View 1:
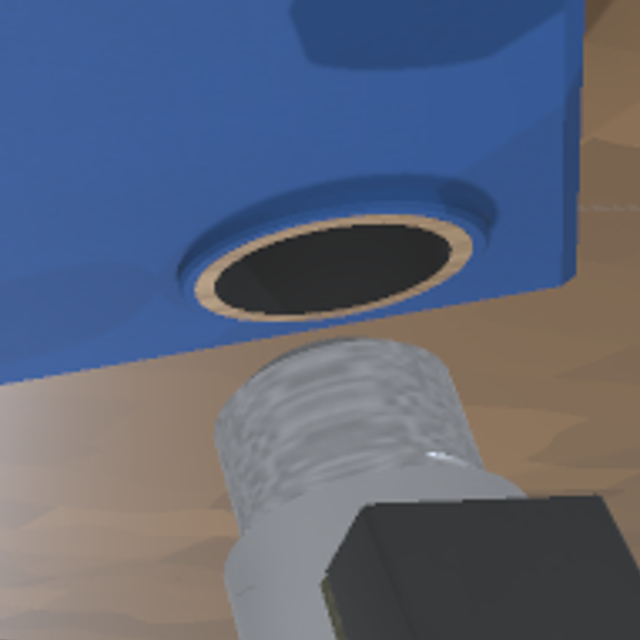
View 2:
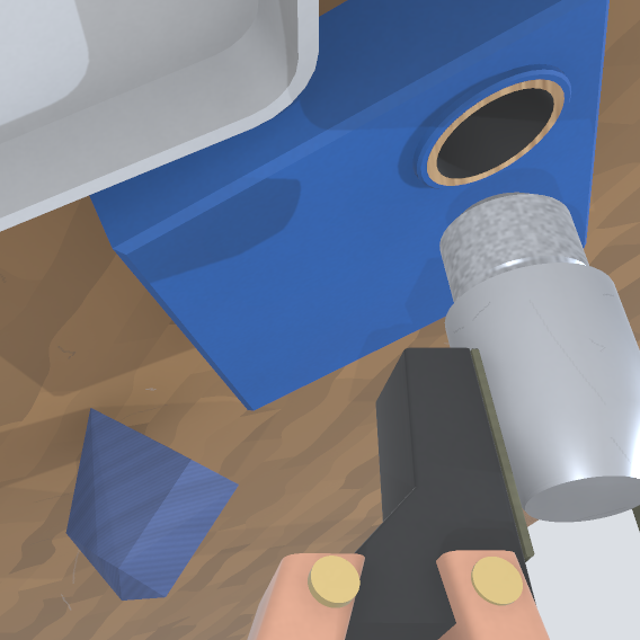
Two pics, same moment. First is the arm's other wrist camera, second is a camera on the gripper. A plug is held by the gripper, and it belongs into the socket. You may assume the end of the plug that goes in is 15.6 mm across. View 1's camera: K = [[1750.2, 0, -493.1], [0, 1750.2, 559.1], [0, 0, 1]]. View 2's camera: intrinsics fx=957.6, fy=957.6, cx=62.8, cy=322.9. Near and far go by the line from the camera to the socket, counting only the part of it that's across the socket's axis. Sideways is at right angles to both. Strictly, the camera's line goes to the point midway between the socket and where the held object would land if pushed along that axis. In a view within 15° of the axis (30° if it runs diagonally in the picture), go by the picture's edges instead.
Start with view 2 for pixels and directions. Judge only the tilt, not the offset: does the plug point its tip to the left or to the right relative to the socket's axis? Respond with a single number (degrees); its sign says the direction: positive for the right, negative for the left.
13.2

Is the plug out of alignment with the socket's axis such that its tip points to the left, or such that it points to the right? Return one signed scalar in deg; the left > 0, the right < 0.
-13.2

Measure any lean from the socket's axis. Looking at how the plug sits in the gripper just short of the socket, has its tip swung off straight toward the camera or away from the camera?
Its tip has swung 12.7° away from the camera.

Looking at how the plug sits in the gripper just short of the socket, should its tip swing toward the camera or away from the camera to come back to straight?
Its tip should swing 12.7° toward the camera.
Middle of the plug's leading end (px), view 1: [321, 386]
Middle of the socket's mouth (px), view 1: [329, 271]
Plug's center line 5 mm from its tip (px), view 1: [339, 442]
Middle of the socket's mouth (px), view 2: [494, 135]
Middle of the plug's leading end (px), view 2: [499, 220]
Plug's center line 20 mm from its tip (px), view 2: [541, 352]
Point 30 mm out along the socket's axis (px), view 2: [632, 317]
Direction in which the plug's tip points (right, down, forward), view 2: [0.01, -0.83, 0.55]
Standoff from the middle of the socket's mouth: 10.8 mm
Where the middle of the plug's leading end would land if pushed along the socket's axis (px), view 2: [456, 160]
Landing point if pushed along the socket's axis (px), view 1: [304, 247]
